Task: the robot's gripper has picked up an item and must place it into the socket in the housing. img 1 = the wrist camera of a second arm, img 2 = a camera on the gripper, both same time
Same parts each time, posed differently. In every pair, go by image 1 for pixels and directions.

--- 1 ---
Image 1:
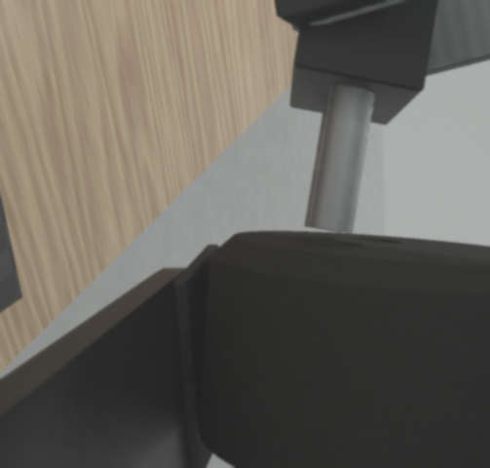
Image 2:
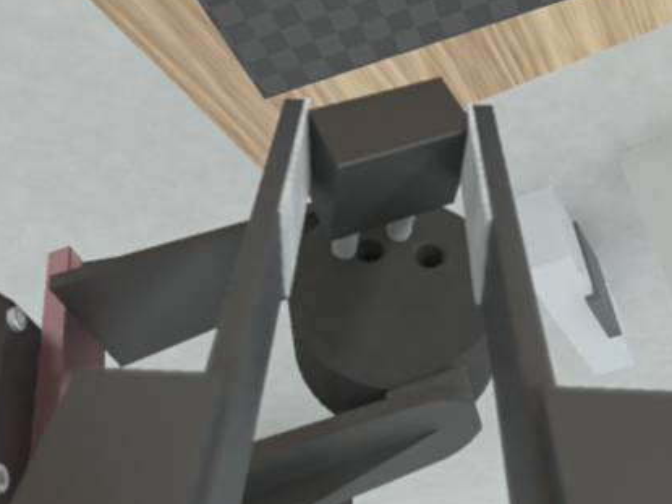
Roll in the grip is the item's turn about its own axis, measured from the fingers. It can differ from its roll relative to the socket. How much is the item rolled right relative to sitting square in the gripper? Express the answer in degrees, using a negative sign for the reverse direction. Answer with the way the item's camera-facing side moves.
26
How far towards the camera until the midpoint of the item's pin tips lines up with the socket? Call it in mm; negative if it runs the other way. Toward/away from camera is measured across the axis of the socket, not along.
-5
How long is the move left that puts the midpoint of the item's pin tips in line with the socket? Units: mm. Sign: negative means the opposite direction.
-3
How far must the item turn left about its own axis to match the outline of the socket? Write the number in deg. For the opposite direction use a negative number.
30
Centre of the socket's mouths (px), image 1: [355, 241]

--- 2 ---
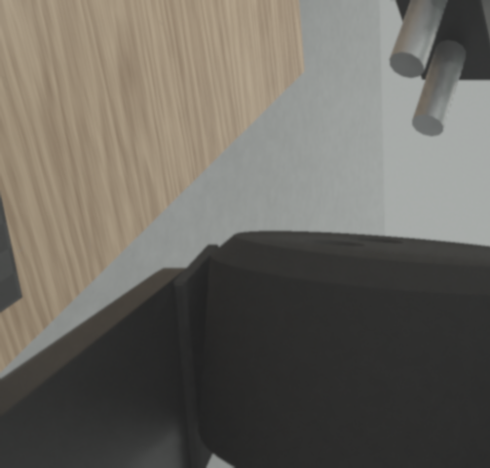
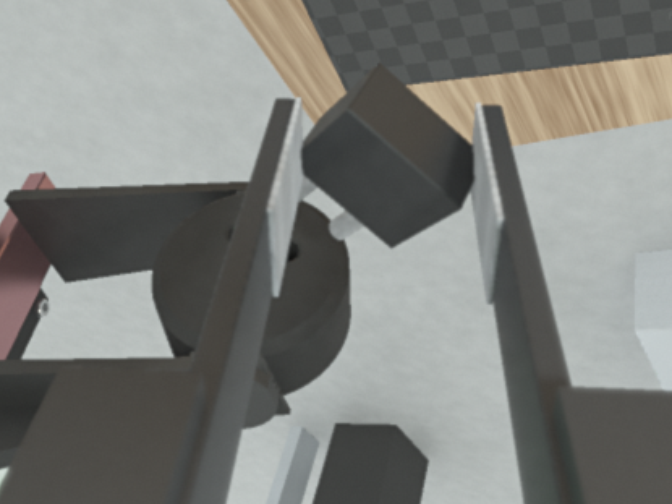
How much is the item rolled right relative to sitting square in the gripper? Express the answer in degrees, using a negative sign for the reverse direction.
-26
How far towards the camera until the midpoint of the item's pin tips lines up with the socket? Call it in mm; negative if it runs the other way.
14
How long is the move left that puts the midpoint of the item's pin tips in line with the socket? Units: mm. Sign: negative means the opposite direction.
6
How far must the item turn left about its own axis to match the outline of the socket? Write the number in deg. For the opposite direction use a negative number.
0
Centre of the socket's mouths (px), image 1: [355, 241]
